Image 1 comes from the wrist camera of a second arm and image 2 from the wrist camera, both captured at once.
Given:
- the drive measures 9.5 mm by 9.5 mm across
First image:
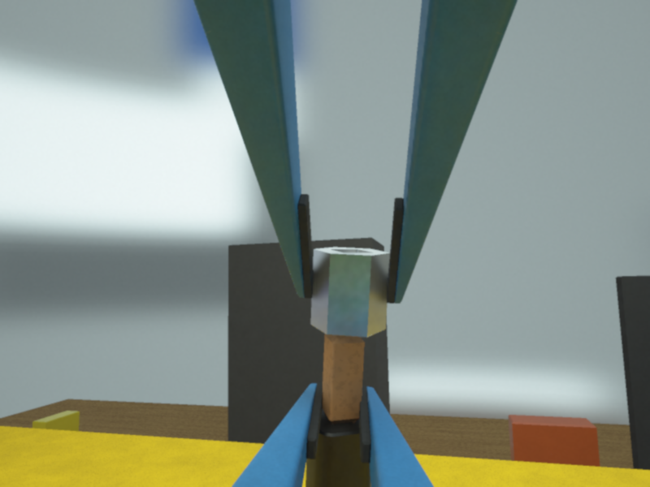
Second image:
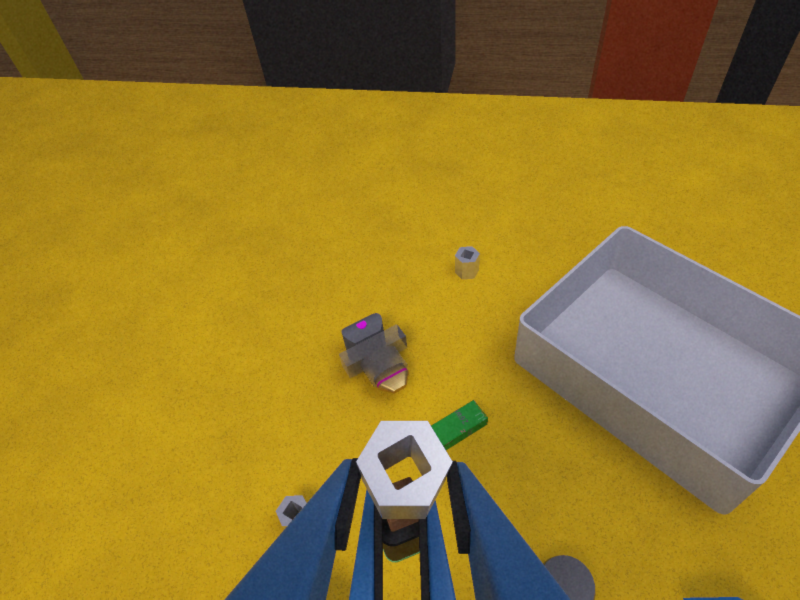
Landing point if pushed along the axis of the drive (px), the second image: [403, 480]
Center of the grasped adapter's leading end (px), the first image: [348, 327]
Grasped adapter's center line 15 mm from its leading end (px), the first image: [350, 278]

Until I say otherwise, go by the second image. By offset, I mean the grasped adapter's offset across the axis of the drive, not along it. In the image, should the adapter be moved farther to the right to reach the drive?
No

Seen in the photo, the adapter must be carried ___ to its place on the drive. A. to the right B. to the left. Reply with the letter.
B
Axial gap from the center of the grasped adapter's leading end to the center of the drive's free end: 0 mm
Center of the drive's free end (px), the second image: [400, 497]

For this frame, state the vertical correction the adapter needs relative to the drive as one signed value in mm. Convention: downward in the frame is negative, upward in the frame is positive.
-4 mm

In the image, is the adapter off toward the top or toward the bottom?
Top
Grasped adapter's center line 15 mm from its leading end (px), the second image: [404, 469]

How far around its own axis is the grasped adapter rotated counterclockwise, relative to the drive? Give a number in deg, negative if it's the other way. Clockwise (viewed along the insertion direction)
+9

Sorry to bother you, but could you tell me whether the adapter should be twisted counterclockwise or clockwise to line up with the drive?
Clockwise
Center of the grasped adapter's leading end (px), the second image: [403, 480]
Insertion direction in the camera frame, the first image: [-0.04, 1.00, 0.08]
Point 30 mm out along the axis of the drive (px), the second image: [400, 475]
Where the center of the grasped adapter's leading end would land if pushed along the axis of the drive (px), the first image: [348, 327]
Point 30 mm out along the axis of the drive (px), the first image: [349, 229]
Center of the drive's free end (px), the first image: [344, 331]

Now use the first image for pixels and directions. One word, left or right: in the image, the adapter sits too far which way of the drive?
right

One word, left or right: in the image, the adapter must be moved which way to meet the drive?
left
